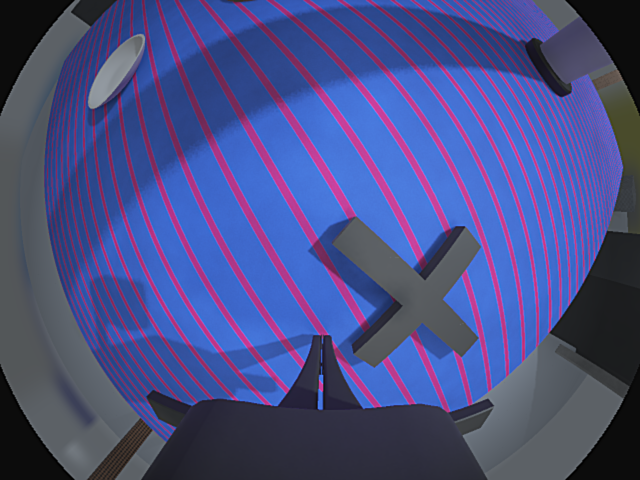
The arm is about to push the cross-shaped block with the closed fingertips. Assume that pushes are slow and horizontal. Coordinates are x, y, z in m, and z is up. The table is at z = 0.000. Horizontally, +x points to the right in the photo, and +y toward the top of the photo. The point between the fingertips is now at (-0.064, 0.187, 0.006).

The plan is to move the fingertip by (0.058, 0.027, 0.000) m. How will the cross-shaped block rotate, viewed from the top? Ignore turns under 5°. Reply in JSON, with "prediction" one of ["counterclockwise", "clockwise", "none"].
{"prediction": "none"}
